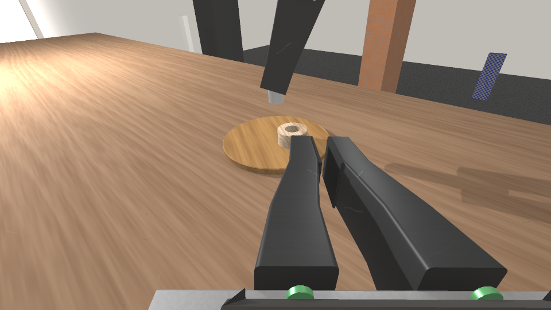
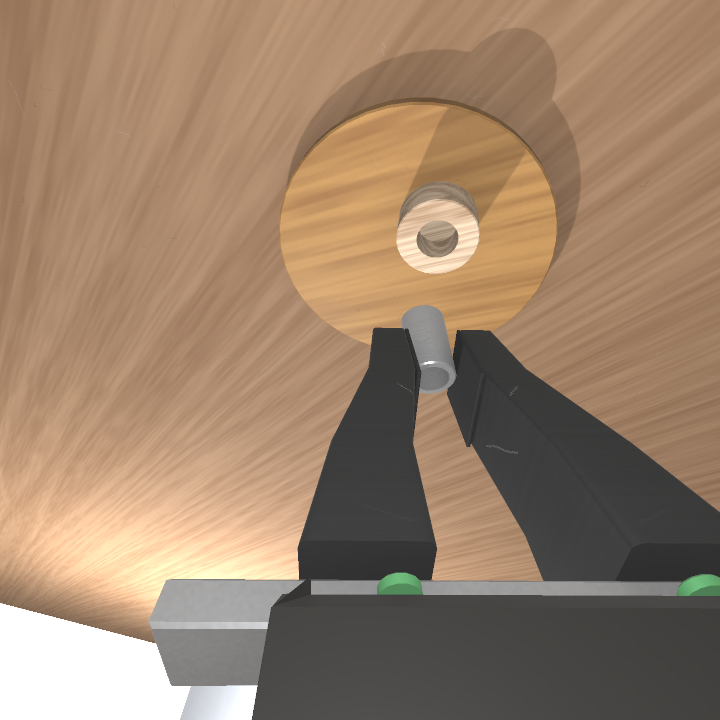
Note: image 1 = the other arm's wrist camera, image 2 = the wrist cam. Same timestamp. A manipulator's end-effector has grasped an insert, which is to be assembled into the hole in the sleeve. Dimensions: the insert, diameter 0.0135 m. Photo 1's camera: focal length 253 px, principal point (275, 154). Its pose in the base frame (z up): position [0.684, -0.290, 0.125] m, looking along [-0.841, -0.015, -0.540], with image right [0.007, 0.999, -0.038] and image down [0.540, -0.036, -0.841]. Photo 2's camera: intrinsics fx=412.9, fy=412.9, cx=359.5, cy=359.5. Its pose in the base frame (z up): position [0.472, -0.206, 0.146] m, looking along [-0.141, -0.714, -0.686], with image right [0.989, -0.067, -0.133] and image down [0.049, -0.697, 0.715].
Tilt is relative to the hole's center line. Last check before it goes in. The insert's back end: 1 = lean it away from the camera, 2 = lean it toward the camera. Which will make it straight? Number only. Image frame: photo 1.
1
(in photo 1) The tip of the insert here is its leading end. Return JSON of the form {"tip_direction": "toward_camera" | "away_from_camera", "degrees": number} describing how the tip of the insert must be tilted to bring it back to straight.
{"tip_direction": "toward_camera", "degrees": 8}
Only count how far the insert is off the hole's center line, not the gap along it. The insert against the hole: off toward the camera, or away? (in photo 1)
away
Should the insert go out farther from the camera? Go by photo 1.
No
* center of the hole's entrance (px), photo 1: (292, 128)
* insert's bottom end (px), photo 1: (276, 100)
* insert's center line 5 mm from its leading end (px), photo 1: (276, 95)
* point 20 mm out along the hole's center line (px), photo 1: (292, 108)
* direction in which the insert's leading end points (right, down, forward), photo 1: [0.05, 0.76, 0.65]
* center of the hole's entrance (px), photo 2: (437, 239)
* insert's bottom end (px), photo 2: (422, 321)
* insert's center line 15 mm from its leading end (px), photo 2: (427, 356)
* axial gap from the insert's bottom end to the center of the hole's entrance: 26.2 mm
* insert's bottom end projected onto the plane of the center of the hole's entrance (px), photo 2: (424, 274)
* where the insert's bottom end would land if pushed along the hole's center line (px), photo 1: (277, 127)
